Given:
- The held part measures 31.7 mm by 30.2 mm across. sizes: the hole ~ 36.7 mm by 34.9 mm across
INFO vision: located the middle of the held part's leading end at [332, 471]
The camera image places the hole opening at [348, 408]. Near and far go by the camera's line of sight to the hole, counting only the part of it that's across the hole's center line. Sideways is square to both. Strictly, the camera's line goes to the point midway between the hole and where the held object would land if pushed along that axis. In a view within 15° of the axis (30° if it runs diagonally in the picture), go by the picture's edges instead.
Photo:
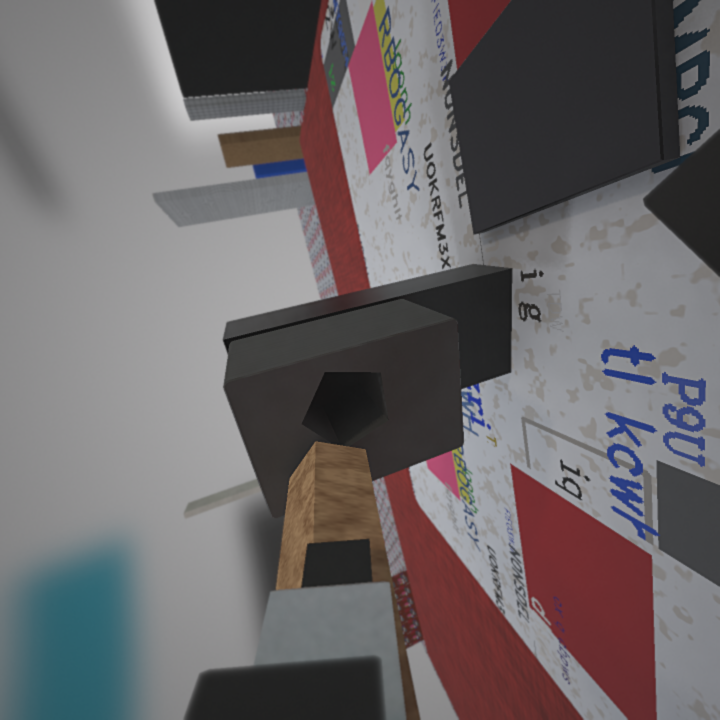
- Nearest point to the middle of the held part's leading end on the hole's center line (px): [353, 416]

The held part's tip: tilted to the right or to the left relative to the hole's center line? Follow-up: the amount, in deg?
Right, 11.6°

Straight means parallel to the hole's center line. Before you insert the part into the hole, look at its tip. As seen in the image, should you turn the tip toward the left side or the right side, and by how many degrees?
The left side, 11.6 degrees
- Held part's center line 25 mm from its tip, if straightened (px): [350, 519]
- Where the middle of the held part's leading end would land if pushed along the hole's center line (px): [328, 462]

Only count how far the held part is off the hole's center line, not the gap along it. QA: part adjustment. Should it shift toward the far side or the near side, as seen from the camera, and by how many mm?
Near side, 18.8 mm

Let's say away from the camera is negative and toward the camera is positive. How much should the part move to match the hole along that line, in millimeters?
+18.8 mm
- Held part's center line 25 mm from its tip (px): [334, 523]

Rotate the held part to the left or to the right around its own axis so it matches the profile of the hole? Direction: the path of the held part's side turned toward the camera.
Left

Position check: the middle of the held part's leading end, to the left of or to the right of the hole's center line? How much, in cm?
Left, 1.64 cm
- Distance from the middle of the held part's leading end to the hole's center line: 2.50 cm
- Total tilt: 11.9°
